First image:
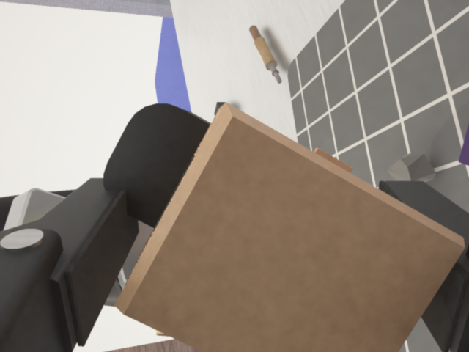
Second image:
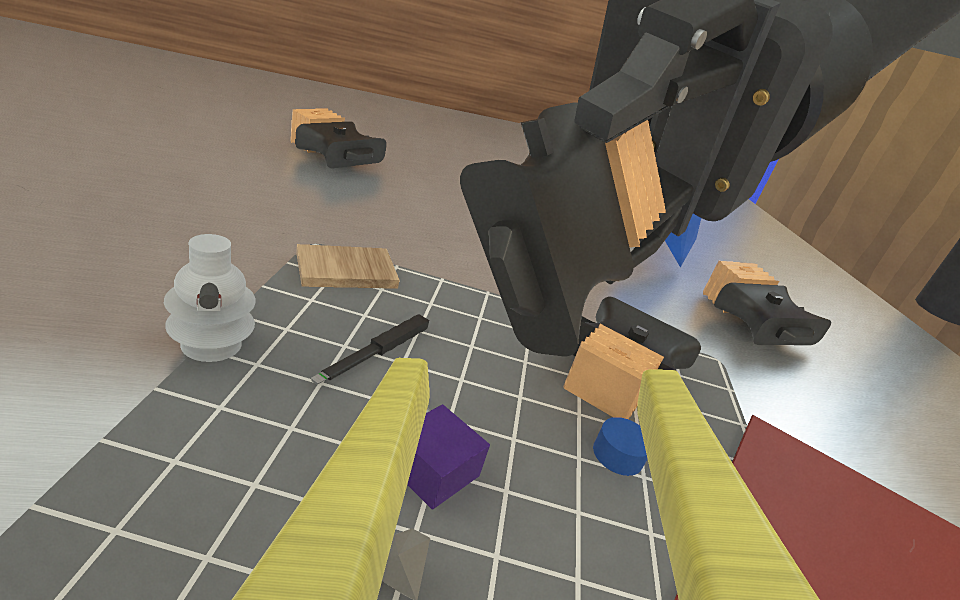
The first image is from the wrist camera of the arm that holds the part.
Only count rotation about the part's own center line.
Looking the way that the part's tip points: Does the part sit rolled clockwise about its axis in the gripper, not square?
yes

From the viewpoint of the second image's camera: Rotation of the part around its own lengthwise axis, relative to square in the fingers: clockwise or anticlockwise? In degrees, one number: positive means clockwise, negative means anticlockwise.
-29

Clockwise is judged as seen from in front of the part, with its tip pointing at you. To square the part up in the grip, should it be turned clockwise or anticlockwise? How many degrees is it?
29° clockwise
